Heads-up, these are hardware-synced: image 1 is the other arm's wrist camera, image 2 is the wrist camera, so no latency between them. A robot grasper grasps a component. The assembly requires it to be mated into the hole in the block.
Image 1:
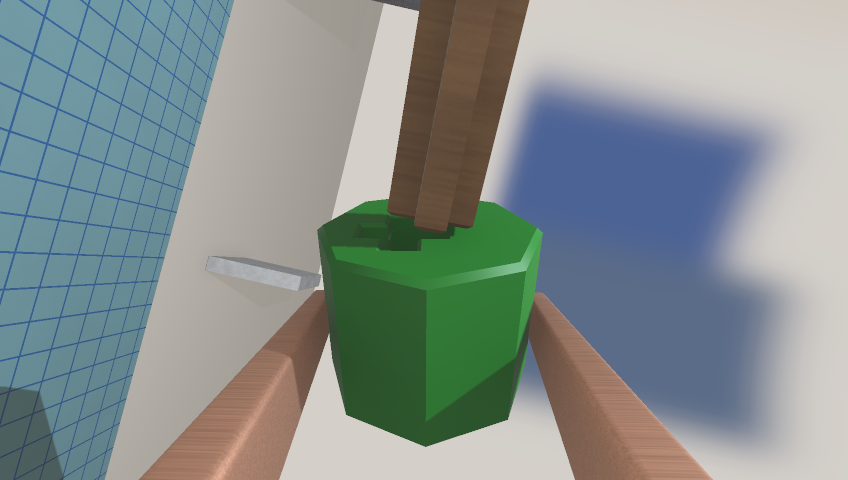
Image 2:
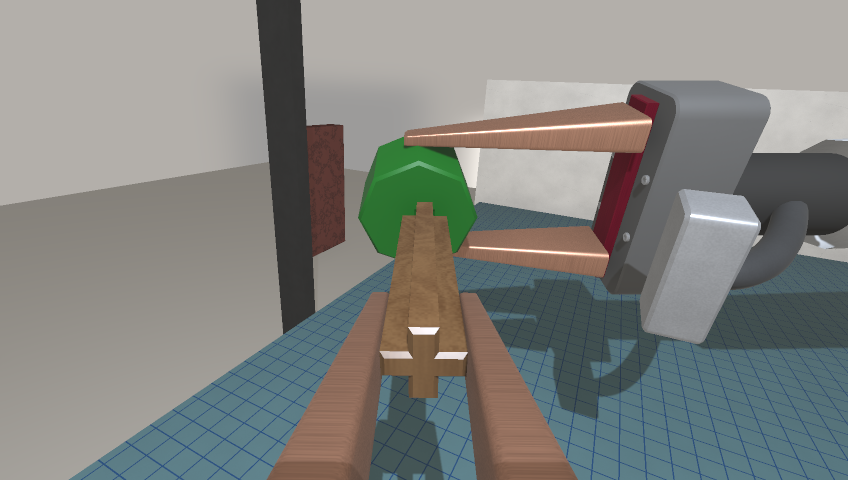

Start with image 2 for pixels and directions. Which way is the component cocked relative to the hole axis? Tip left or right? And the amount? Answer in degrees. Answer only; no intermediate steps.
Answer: Right, 1.8°
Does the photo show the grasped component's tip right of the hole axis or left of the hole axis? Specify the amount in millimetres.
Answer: Right, 0.6 mm
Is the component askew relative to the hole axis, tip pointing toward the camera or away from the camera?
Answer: Away
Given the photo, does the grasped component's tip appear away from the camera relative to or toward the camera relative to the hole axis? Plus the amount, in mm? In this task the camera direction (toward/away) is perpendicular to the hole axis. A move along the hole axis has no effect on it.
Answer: Toward, 7.0 mm
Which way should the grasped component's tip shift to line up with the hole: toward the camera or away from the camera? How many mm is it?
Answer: Away, 7.0 mm
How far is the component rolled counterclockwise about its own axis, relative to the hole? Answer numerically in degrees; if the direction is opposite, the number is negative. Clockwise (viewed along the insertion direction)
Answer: 0.6
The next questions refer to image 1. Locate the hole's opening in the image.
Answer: [402, 230]
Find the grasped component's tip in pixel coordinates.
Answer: [429, 218]
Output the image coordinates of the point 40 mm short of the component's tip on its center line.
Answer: [463, 50]
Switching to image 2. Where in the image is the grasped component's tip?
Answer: [424, 222]
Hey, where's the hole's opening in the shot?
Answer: [424, 230]
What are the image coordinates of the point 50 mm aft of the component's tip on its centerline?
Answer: [424, 265]
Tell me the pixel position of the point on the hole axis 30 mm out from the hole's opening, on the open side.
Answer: [426, 264]
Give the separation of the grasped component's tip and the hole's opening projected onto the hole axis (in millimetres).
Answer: 3.4 mm
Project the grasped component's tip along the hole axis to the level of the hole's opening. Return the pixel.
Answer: [424, 218]
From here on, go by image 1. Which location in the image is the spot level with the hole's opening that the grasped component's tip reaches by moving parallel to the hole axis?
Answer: [429, 230]
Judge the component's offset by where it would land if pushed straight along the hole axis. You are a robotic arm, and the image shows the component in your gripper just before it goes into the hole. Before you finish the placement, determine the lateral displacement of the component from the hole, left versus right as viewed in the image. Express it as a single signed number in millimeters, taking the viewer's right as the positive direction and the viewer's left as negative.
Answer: +7.0 mm
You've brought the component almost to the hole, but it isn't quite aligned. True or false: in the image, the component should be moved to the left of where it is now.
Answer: True
